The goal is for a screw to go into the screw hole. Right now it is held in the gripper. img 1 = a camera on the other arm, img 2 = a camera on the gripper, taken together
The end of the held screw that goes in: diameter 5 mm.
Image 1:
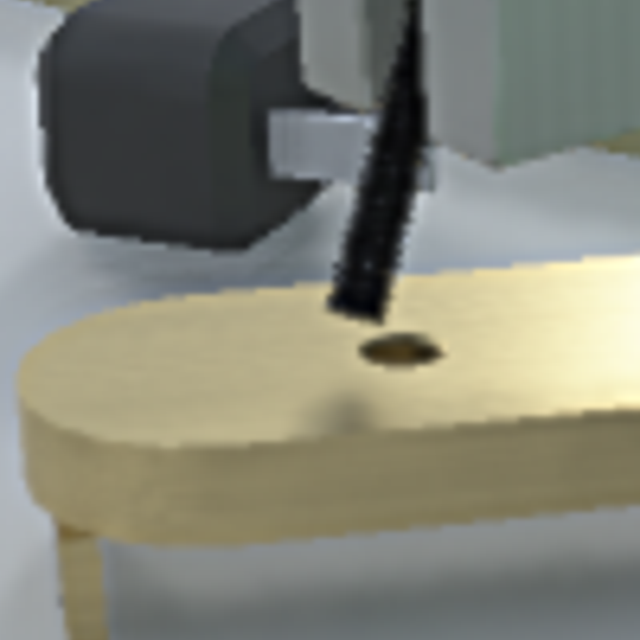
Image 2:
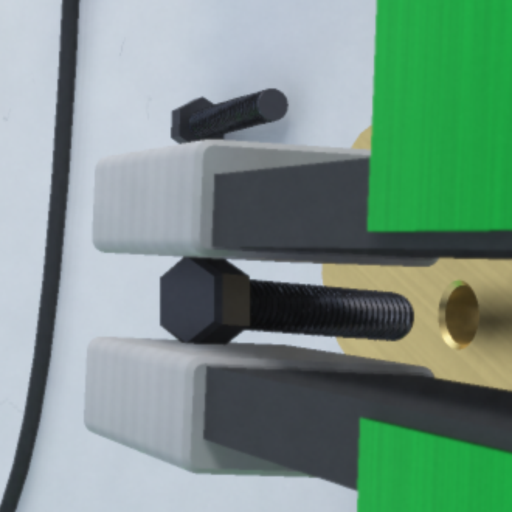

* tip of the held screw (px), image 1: [354, 316]
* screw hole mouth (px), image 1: [403, 349]
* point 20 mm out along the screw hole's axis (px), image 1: [394, 92]
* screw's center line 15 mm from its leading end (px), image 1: [406, 117]
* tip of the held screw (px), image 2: [394, 316]
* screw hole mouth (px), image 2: [458, 314]
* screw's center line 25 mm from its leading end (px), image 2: [216, 302]
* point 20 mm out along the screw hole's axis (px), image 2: [267, 305]
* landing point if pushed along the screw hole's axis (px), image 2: [431, 318]
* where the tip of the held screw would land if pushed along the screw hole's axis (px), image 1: [356, 367]
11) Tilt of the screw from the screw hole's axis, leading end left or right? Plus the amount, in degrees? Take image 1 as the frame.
left, 17 deg
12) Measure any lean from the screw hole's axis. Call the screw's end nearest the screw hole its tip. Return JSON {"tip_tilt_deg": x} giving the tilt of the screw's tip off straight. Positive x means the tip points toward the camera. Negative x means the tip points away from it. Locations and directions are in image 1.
{"tip_tilt_deg": 13}
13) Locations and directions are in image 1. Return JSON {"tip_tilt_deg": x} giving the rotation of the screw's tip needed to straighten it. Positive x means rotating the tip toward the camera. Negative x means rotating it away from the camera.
{"tip_tilt_deg": -13}
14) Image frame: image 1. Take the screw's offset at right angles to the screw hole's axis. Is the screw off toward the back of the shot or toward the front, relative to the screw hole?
Toward the front
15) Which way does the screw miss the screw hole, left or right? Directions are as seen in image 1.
left
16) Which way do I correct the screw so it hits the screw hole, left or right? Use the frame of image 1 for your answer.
right
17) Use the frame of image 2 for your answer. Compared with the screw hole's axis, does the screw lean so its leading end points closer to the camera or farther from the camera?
farther
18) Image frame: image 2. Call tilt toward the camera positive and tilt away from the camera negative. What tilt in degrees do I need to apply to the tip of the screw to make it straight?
+21°
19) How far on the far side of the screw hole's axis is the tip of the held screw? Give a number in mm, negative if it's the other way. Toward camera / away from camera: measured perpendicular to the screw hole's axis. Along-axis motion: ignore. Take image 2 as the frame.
4.6
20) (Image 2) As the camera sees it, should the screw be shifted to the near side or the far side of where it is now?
the near side
